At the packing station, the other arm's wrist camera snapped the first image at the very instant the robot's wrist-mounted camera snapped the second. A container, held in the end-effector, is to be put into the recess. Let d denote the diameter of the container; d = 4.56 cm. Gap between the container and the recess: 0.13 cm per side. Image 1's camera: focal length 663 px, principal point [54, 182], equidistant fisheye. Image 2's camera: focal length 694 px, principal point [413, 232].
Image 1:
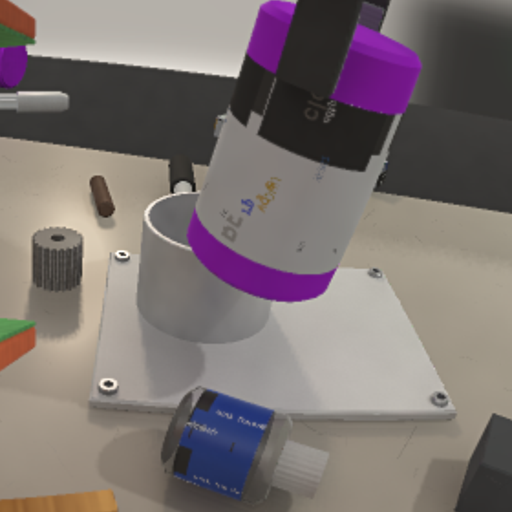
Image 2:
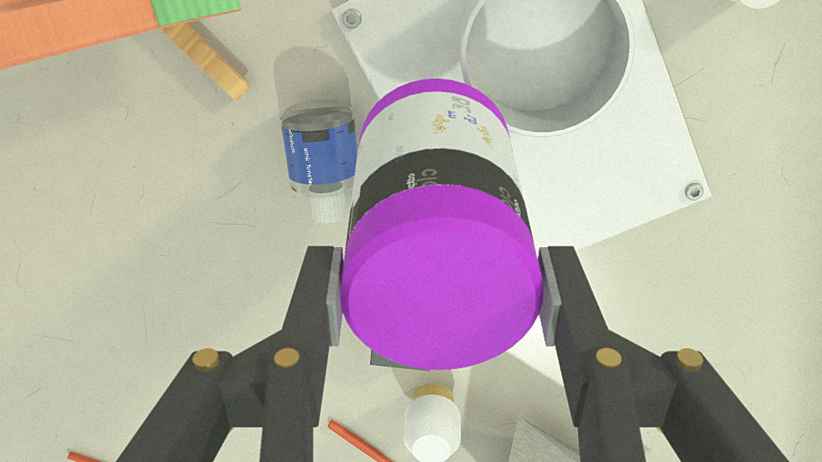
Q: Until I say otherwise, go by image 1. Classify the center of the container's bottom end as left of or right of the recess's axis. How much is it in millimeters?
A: Right, 15.5 mm
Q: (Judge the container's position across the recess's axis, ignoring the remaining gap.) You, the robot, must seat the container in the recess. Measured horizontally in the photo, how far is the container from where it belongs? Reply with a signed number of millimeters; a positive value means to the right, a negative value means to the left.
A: +15.5 mm
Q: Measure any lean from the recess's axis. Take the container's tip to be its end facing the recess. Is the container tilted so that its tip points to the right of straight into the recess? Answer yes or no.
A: no
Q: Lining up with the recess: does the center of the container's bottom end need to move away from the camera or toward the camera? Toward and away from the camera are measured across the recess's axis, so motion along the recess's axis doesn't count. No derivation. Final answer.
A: Away
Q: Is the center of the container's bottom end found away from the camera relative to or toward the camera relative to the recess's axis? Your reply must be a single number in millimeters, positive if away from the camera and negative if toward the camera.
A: -39.3
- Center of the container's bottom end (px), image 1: [257, 259]
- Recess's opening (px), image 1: [215, 220]
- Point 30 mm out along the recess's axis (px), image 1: [225, 140]
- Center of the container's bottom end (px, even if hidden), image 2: [434, 145]
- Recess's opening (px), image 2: [547, 54]
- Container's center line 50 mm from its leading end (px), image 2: [438, 244]
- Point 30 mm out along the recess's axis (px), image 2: [561, 77]
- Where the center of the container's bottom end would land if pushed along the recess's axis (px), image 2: [434, 137]
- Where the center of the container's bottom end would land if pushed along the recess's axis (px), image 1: [253, 281]
